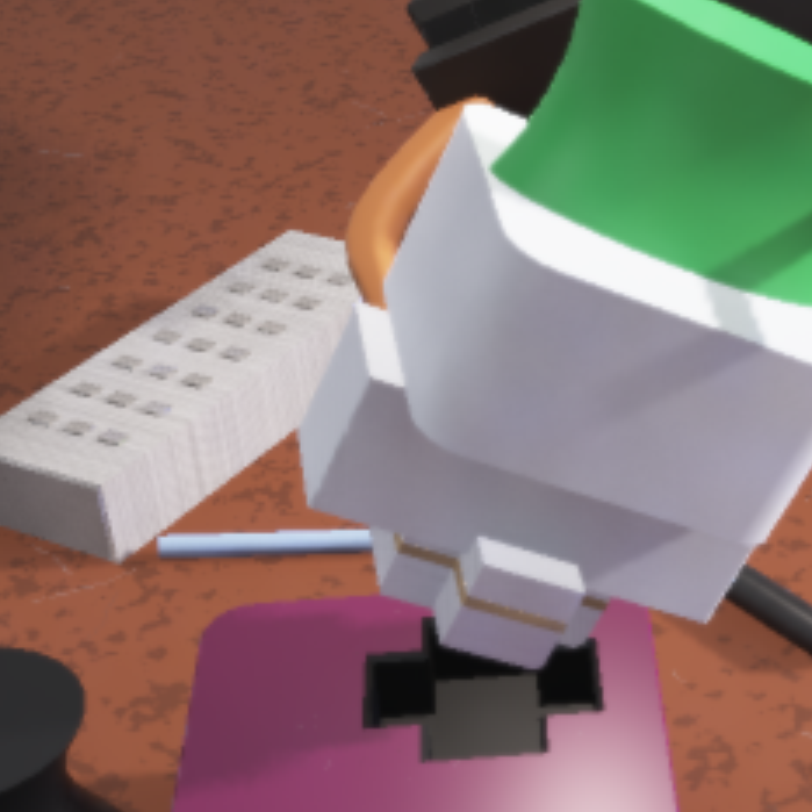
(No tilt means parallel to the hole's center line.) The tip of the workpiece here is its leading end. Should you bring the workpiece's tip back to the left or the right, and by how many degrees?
The right, 29°

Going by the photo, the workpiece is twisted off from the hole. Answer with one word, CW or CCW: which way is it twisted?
CCW

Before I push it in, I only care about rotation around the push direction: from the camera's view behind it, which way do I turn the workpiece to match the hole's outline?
Clockwise

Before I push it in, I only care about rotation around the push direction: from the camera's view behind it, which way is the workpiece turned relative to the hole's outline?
Counterclockwise

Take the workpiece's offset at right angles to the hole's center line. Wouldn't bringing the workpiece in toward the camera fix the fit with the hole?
Yes

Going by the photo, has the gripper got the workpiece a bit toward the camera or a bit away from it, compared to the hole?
A bit away from the camera, 4 mm.

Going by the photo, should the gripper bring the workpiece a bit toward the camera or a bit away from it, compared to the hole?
A bit toward the camera, 4 mm.
